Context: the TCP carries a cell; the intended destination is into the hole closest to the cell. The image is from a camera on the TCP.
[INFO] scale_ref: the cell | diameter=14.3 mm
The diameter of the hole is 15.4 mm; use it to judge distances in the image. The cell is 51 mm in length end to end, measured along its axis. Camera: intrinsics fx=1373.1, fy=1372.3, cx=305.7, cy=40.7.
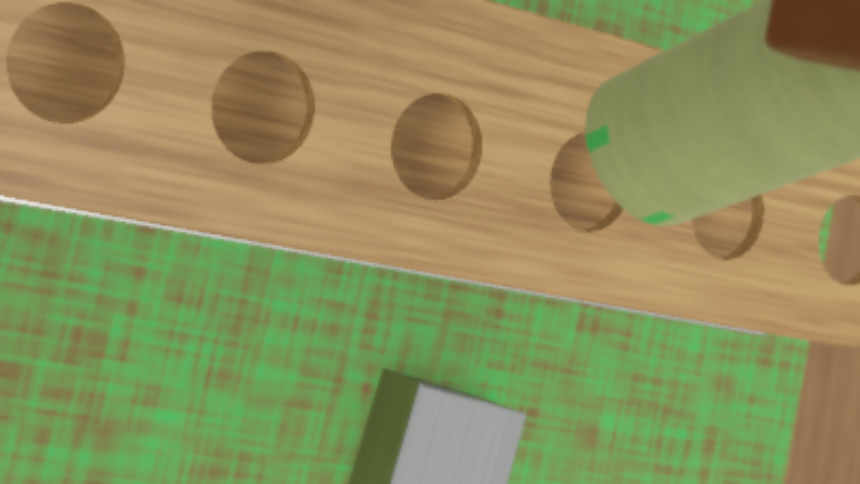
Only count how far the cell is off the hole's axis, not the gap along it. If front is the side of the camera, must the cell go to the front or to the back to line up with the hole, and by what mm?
To the front, 5.4 mm.
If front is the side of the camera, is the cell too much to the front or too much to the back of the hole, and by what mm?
Too much to the back, 5.4 mm.
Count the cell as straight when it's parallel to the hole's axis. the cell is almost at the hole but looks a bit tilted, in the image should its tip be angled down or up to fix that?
its tip should be angled up.
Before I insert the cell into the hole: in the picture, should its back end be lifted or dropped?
Dropped
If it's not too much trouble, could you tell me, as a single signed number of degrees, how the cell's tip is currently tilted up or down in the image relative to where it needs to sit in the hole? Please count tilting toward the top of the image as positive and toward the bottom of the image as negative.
-21°
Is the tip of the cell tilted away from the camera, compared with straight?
No
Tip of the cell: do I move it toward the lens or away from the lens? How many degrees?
Away from the lens, 3°
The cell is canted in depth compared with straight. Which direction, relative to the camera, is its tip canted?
Toward the camera
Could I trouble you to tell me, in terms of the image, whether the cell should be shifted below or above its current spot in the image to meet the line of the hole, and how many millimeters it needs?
Above, 1.5 mm
